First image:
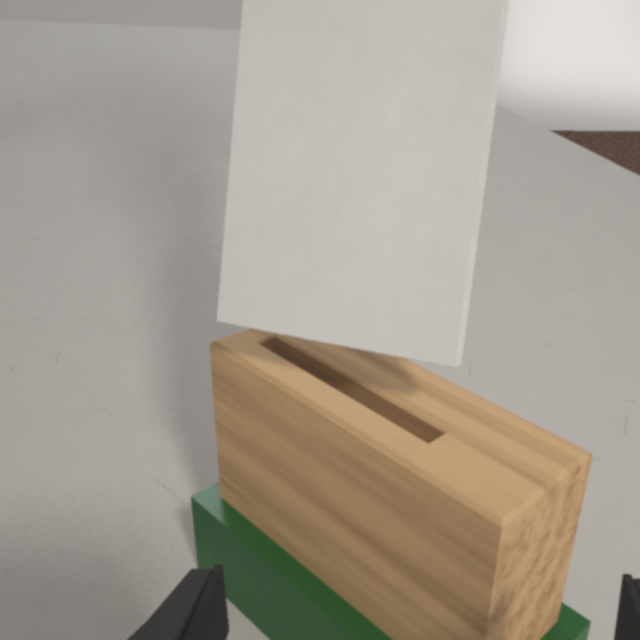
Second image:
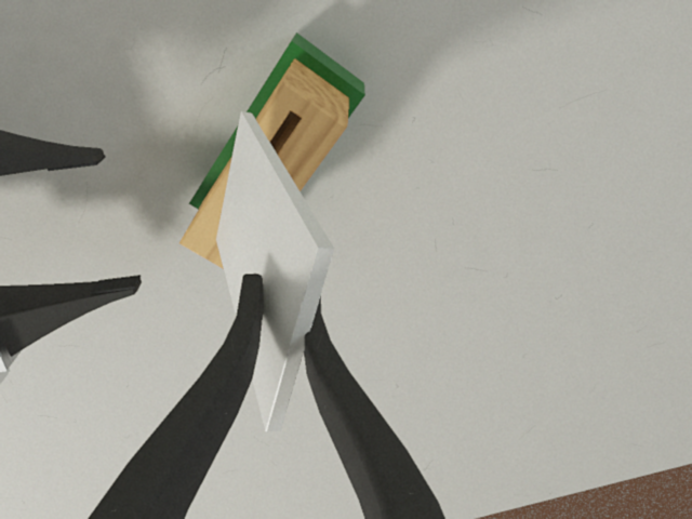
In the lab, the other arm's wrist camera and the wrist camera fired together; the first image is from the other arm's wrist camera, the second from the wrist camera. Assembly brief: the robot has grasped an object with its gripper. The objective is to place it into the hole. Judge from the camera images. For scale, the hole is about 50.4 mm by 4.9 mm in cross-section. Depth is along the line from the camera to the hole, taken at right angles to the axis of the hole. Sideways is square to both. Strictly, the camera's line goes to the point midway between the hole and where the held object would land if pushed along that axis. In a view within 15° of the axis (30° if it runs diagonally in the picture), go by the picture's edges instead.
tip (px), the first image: (332, 342)
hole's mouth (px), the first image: (343, 382)
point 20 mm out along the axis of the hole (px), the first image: (345, 292)
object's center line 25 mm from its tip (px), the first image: (347, 206)
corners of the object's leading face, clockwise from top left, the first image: (216, 322), (228, 320), (460, 365), (454, 368)
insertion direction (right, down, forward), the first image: [-0.06, 0.89, 0.45]
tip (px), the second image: (233, 179)
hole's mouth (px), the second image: (259, 168)
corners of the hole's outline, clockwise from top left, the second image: (290, 110), (301, 118), (232, 220), (221, 214)
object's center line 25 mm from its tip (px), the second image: (244, 207)
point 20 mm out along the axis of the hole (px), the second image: (251, 188)
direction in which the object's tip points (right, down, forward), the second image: [-0.31, -0.49, 0.82]
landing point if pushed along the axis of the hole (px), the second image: (239, 166)
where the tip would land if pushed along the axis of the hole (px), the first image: (331, 402)
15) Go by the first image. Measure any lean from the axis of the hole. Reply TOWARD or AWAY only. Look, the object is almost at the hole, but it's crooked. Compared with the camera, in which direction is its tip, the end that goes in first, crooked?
TOWARD
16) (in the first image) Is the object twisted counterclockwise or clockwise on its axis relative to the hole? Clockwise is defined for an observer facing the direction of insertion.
counterclockwise
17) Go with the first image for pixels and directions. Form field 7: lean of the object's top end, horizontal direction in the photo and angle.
Right, 5°
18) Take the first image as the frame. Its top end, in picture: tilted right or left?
right
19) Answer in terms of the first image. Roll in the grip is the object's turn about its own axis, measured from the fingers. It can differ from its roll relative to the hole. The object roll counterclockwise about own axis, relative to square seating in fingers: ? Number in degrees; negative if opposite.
-16
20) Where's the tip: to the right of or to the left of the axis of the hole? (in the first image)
left
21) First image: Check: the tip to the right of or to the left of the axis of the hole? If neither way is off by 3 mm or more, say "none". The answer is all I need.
none
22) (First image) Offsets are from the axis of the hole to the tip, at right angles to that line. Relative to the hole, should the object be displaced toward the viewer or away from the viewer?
Away from the viewer
